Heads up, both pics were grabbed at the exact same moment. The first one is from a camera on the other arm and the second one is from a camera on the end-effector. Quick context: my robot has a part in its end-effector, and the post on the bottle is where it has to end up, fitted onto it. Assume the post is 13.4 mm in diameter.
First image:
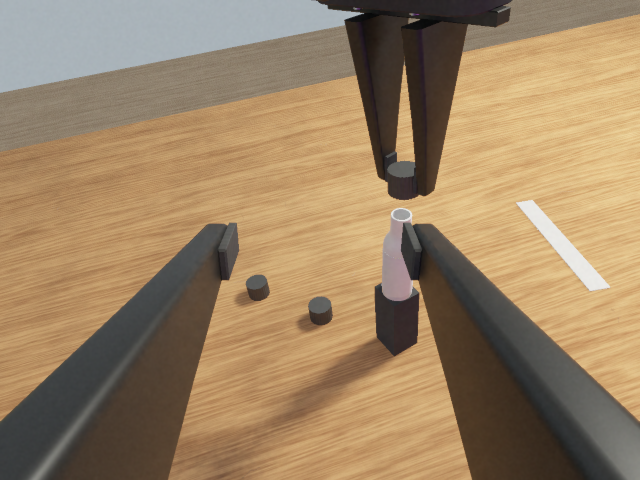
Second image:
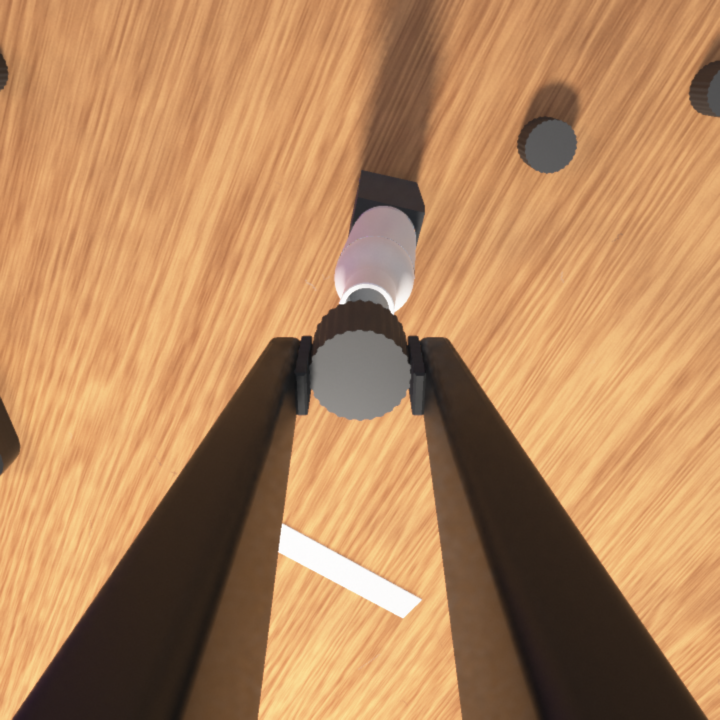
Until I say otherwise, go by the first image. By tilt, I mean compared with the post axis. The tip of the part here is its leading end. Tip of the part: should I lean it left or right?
Left.
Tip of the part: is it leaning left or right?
Right.
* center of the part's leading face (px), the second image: (359, 343)
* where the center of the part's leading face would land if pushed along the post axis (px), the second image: (366, 315)
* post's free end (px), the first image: (401, 214)
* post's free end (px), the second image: (366, 309)
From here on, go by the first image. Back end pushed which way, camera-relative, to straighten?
Toward the camera.
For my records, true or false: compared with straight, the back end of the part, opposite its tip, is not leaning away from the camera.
False
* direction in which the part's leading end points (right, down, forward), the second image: [0.00, -0.45, 0.89]
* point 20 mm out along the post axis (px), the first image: (403, 188)
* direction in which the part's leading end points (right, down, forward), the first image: [0.11, 0.79, 0.60]
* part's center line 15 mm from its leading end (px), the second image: (359, 375)
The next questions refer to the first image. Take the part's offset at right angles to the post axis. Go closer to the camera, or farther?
Closer.
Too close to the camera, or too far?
Too far.
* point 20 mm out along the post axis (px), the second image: (358, 342)
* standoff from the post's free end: 0.0173 m
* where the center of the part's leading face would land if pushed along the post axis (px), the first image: (402, 213)
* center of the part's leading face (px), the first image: (404, 191)
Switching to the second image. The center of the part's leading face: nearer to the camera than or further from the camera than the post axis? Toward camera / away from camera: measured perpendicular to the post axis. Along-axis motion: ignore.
further
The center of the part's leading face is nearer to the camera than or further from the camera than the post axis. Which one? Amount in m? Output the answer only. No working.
further, 0.0013 m
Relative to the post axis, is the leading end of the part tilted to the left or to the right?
left
